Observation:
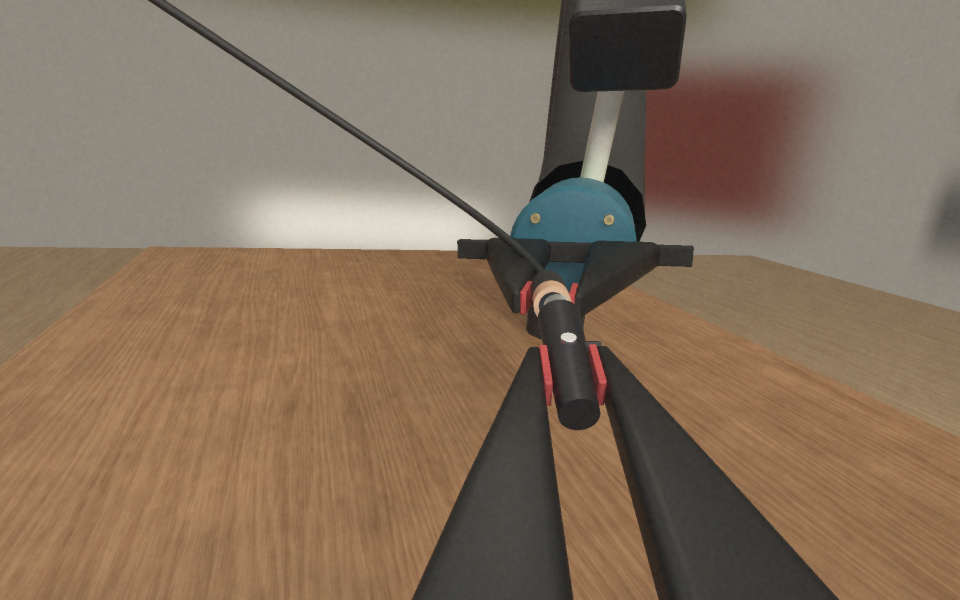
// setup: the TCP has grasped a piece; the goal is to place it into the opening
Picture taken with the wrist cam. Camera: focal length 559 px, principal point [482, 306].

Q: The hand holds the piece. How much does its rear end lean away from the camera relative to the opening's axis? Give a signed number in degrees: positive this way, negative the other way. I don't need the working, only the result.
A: +15
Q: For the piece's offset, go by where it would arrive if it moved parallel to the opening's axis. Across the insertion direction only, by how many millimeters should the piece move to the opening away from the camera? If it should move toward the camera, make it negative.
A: +1.7 mm
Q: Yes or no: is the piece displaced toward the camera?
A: Yes
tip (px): [556, 304]
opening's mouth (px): [552, 305]
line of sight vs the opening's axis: 17 degrees
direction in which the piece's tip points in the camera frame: [0.00, -0.52, 0.85]
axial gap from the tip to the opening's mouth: 5.4 mm
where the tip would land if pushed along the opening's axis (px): [554, 299]
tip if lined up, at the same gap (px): [554, 310]
